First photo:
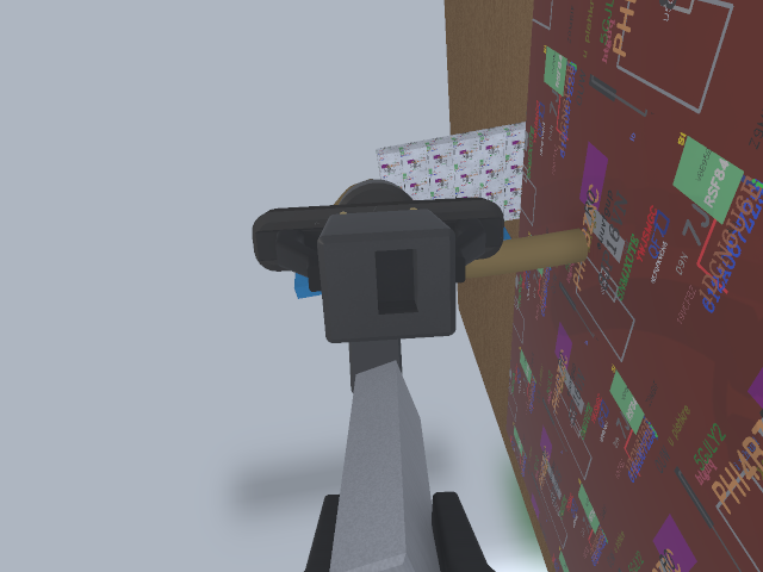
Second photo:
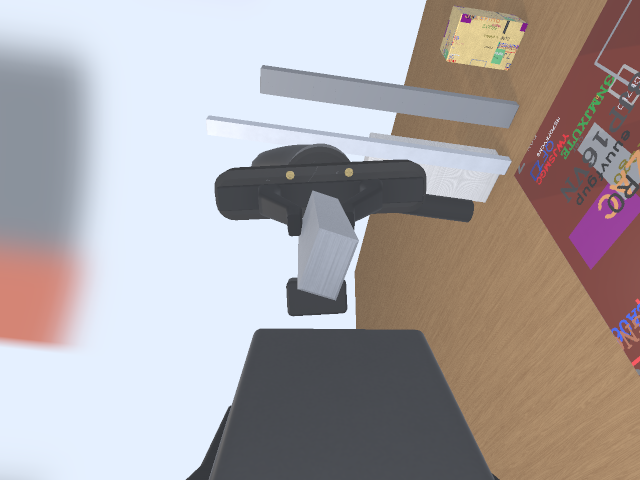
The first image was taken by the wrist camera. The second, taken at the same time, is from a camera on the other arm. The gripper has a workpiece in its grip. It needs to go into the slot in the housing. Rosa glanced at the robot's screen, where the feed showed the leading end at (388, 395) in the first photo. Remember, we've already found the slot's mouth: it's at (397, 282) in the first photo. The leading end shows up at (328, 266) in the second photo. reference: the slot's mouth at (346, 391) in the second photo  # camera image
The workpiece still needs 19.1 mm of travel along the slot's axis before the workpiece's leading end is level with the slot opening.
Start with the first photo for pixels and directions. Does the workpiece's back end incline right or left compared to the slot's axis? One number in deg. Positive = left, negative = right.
+3
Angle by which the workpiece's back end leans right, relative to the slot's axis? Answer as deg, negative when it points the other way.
-3
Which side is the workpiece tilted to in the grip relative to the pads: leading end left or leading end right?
right
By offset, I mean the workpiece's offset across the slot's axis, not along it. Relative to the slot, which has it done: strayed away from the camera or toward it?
away
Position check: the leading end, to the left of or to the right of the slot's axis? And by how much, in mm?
8 mm left
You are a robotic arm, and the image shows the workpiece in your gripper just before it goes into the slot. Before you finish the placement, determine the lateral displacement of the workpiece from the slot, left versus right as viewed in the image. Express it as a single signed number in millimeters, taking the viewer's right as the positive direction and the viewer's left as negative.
-8 mm
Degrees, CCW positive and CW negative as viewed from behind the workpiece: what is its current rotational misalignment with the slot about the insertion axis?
18°
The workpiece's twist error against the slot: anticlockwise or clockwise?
The twist error is anticlockwise.
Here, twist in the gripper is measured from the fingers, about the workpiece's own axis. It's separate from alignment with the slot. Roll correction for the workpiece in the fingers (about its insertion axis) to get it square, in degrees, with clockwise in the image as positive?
22°
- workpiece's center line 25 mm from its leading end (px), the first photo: (389, 446)
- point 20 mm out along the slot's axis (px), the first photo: (402, 301)
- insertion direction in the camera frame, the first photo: [-0.04, -0.28, 0.96]
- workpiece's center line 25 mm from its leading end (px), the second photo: (323, 241)
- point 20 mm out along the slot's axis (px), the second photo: (342, 349)
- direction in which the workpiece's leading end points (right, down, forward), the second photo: [0.05, 0.29, -0.96]
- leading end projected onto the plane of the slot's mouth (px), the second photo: (329, 293)
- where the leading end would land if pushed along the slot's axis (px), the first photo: (385, 366)
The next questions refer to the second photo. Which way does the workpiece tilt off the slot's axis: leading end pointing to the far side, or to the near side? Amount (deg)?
0°
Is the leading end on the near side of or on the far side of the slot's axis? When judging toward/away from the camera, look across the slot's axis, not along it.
near side
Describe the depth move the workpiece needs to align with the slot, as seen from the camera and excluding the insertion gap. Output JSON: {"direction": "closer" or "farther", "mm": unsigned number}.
{"direction": "farther", "mm": 30}
